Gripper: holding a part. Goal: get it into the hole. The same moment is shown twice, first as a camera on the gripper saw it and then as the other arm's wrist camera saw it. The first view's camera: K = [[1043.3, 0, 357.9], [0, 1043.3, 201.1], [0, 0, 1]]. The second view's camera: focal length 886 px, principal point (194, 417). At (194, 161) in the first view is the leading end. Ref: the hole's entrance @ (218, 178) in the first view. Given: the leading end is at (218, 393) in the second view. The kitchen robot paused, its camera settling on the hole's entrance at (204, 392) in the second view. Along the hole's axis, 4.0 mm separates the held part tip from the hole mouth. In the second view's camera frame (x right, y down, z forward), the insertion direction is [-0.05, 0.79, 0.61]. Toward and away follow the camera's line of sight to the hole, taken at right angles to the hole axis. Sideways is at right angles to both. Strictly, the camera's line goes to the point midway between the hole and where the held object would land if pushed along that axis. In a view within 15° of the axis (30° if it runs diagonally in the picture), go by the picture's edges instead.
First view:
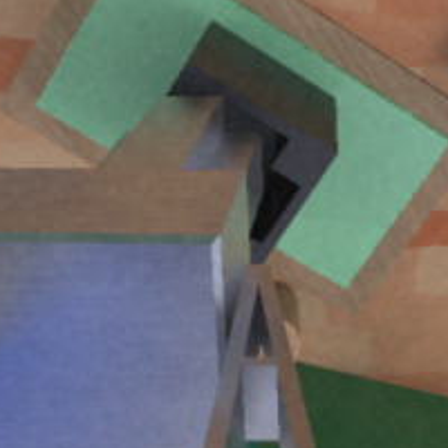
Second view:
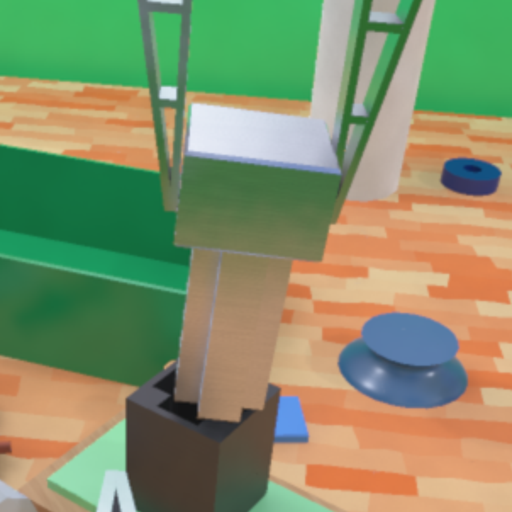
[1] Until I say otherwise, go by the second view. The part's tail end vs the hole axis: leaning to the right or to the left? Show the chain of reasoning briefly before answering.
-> Leading end at (218, 393)
50 mm back along its center line: (241, 255)
If it were straight, that would be at (230, 256)
The difference has a component of 10.9 px to the right
At about 3.38 px/mm, that's 10.9 / 3.38 = 3.2 mm
Its tail end leans asin(3.2 / 50) = 4° that way, so its leading end points to the left
=> right
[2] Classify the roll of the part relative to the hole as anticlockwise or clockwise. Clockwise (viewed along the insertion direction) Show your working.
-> Across its leading end, its midline runs from (175, 388) to (262, 398)
Matched to the hole, that would run from (183, 375) to (255, 411)
So it's rolled about 34° anticlockwise
=> anticlockwise
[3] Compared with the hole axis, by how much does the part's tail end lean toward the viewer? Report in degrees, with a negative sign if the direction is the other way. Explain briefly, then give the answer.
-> Leading end at (218, 393)
50 mm back along its center line: (241, 255)
If it were straight, that would be at (230, 256)
The difference has a component of 2.3 px away from the viewer
At about 1.59 px/mm, that's 2.3 / 1.59 = 1.4 mm
Its tail end leans asin(1.4 / 50) = 2° that way, so its leading end points toward the viewer
=> -2
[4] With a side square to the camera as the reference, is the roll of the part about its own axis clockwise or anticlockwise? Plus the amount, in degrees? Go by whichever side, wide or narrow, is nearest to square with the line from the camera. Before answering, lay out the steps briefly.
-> Across its leading end, its midline runs from (175, 388) to (262, 398)
Square to the camera, that would run from (175, 386) to (262, 400)
So it's rolled about 5° anticlockwise
=> anticlockwise, 5°
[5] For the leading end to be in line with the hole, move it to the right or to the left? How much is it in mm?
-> left, 4.7 mm
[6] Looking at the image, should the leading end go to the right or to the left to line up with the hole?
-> left
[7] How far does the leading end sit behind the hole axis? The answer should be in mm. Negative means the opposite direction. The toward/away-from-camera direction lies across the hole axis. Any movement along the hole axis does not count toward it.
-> -5.1
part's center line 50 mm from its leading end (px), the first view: (140, 259)
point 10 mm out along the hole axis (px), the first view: (214, 193)
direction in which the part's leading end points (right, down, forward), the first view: [0.04, -0.37, 0.93]
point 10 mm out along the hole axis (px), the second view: (206, 368)
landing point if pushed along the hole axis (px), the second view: (217, 402)
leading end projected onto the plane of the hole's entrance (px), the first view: (197, 155)
